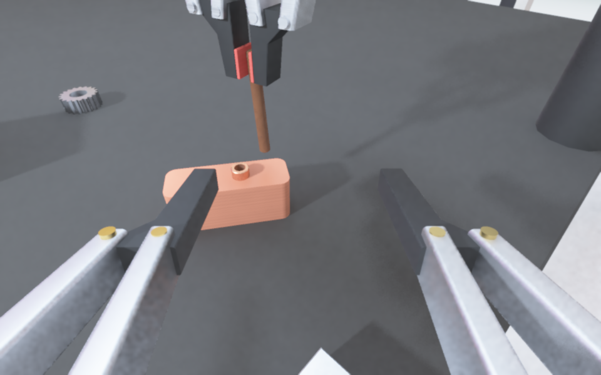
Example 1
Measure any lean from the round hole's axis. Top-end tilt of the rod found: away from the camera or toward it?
The top end is tilted 3° away from the camera.

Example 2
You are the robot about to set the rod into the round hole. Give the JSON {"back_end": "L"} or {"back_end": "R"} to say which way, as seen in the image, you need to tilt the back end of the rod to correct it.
{"back_end": "R"}

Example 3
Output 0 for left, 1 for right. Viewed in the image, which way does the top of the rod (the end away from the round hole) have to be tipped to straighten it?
1

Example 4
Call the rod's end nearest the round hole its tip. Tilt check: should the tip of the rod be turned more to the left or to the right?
left

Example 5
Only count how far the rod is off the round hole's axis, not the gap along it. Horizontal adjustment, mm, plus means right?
-16 mm

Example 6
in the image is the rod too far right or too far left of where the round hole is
too far right

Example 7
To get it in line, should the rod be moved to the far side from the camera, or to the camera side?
To the camera side, 9 mm.
